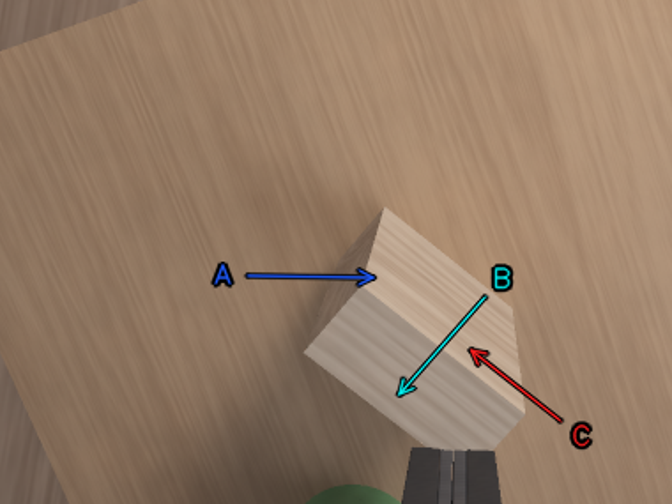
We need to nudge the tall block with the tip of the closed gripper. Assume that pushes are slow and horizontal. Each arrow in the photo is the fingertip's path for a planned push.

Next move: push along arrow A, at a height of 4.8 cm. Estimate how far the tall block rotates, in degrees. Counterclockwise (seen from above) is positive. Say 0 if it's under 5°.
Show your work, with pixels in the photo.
The push goes from (247, 275) to (373, 277).
In the photo, it goes mostly right.
The center of mass is at (421, 327). Projected to the push's height, it's at (420, 334).
The push's line passes above the center of mass.
Pushing right, above the center of mass, turns it clockwise.
Answer: -15
